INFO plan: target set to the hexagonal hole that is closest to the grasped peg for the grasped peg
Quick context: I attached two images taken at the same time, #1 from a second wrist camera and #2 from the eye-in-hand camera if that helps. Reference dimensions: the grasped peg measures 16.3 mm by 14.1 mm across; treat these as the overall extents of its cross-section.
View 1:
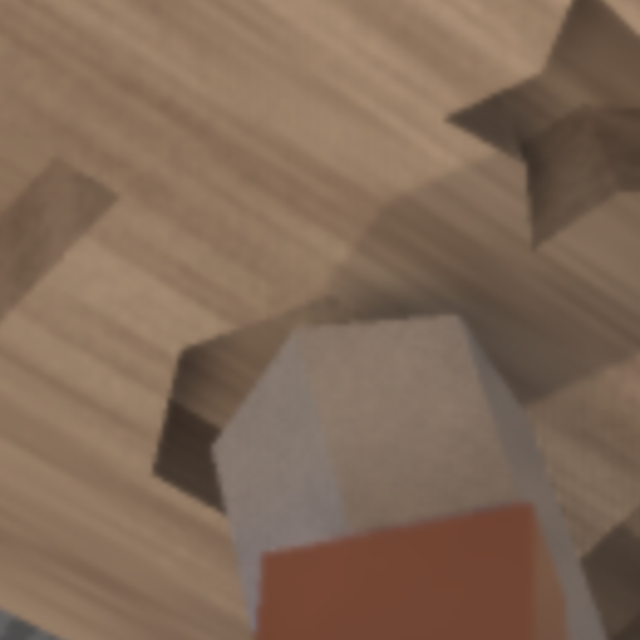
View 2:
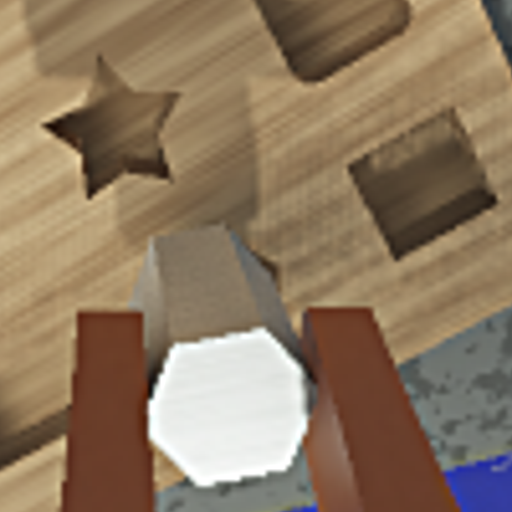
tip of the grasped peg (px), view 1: (371, 431)
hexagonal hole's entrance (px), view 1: (299, 420)
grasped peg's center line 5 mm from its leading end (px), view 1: (390, 496)
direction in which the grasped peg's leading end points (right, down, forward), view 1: [-0.21, -0.56, 0.80]
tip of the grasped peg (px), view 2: (199, 289)
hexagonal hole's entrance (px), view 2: (218, 300)
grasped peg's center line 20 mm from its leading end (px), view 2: (217, 359)
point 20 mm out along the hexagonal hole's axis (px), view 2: (237, 368)
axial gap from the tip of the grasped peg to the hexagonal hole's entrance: 6.2 mm
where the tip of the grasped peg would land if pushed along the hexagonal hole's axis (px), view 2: (194, 271)
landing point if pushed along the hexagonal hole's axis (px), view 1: (350, 357)
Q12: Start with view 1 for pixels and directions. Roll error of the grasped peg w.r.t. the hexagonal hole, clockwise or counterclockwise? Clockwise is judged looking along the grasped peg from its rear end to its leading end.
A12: clockwise
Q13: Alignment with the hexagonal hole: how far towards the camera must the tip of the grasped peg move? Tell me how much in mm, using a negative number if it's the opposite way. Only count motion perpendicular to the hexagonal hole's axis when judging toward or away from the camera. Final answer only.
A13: -3.2
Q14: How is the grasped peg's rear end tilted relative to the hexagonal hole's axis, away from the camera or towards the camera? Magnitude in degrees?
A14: 0 degrees
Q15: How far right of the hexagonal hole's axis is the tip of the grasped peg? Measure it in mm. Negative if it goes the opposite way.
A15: 3.5
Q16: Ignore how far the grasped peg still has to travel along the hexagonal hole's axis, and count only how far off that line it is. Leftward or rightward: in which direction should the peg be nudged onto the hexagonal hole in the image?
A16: Leftward
